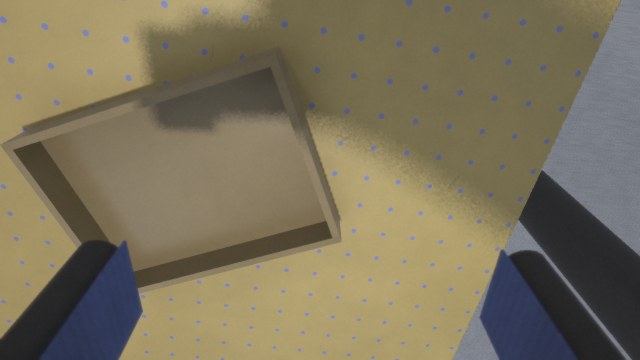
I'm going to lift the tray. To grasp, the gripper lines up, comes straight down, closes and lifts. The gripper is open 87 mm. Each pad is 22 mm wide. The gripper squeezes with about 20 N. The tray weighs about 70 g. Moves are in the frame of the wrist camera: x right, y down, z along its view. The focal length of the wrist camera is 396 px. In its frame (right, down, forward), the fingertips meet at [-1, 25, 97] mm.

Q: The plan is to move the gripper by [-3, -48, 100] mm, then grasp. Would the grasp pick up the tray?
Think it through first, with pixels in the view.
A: Open fingertips: [223, 131] and [398, 136]
Their height above the table: 11 mm
Way in: clear.
The fingers overlap it by 10 mm from their tips.
Width at the pads: 11 mm
Once gripped, the pads press on it head-on.
Weight: about 70 g
Center of mass: [191, 182], 68 mm horizontally from the middle of where it's gripped
The pads can hold that.
Answer: Yes.

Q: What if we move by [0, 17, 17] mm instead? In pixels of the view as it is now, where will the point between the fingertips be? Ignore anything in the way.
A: [315, 324]

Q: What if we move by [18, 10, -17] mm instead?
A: [403, 351]

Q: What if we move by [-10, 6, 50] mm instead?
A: [288, 264]

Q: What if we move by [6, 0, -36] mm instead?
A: [348, 340]

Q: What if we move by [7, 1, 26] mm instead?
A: [337, 261]

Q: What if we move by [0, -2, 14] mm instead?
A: [315, 261]

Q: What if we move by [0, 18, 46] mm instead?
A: [316, 298]
